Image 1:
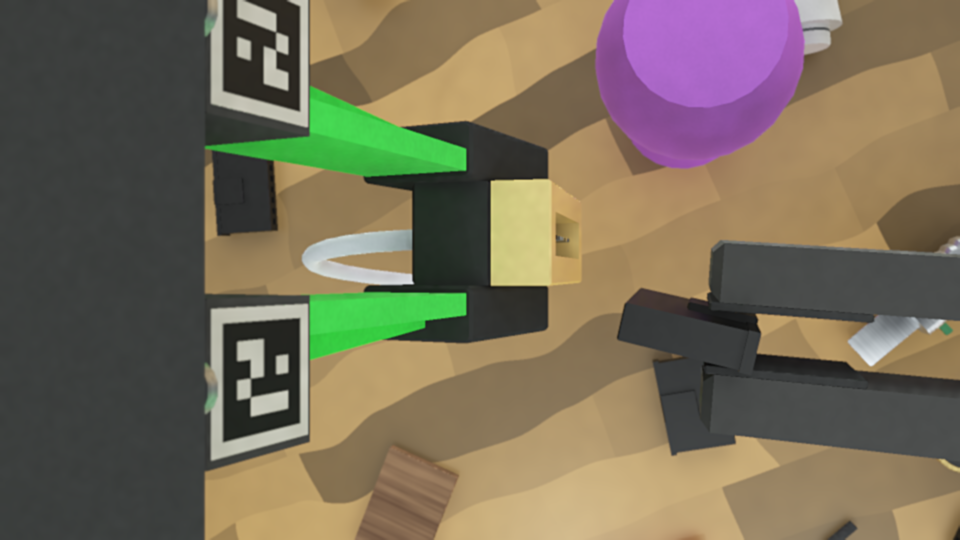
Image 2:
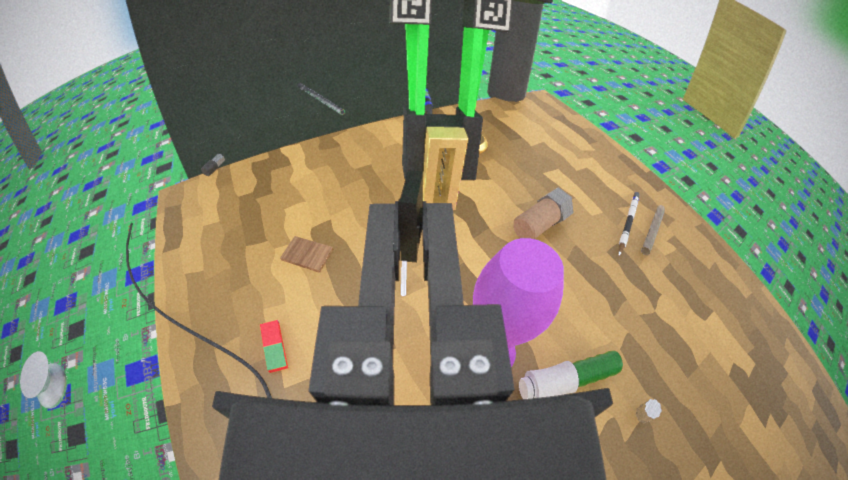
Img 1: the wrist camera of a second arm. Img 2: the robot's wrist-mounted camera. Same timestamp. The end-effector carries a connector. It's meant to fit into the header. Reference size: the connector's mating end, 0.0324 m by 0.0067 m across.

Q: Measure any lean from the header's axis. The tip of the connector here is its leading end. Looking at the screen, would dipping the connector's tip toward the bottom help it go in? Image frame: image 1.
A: Yes
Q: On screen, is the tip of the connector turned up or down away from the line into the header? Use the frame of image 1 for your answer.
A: up
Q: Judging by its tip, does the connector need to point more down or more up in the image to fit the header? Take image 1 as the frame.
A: down
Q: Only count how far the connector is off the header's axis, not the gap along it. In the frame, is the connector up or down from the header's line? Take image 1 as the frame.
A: It's down from the line in the frame.
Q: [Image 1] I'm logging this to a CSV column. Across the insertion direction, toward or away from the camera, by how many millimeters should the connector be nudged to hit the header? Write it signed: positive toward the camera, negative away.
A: 4.5
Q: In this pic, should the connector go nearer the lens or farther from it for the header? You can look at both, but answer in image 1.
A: Nearer
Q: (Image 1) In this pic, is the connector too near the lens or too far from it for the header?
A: Too far
